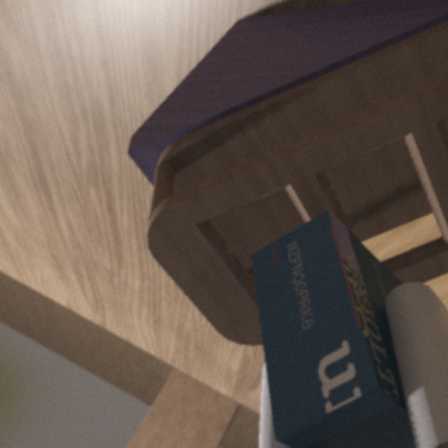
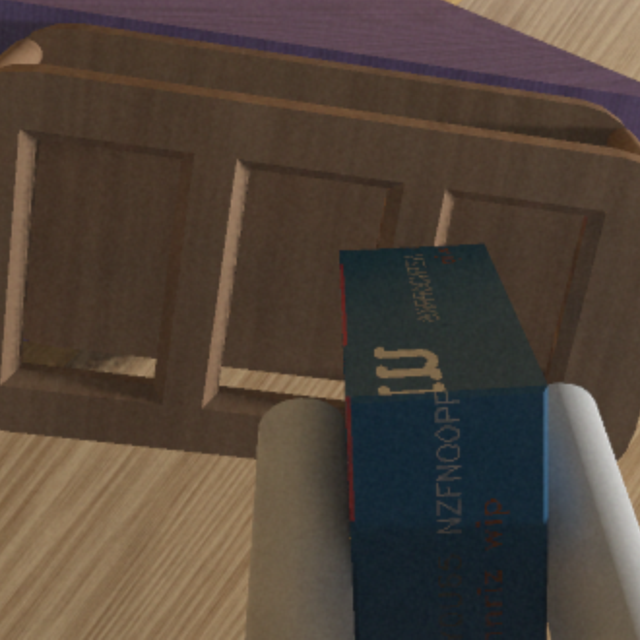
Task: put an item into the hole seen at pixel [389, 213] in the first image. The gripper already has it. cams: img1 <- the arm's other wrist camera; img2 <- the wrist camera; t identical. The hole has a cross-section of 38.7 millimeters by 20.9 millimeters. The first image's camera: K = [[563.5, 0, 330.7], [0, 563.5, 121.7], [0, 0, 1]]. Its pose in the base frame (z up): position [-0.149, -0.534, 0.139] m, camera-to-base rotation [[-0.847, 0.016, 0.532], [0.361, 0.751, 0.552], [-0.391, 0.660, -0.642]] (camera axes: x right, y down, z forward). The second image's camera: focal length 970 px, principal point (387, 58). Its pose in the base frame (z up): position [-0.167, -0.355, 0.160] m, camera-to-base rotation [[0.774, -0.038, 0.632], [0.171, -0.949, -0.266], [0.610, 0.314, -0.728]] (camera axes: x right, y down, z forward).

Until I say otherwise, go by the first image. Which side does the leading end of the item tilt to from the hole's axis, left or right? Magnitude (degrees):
Left, 1°

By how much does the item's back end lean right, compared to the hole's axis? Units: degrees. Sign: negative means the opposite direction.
+1

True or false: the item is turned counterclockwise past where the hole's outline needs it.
True

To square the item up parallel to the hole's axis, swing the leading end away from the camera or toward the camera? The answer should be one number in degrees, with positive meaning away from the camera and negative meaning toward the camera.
+6

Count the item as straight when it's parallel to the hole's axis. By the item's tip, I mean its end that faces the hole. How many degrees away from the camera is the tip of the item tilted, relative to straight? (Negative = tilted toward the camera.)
-6°
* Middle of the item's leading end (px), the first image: (333, 269)
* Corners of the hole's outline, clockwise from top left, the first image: (324, 176), (406, 142), (446, 245), (376, 274)
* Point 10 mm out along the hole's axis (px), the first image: (400, 241)
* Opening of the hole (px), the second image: (300, 299)
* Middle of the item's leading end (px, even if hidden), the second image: (414, 372)
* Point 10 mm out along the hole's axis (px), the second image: (297, 335)
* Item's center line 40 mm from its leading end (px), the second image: (450, 564)
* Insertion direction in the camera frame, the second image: [-0.05, -0.28, 0.96]
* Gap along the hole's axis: 12.2 mm
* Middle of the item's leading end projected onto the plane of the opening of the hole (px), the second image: (408, 325)
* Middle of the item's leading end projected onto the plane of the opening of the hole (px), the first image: (325, 233)

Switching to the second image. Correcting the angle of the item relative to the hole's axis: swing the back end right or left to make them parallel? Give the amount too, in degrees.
Left, 1°
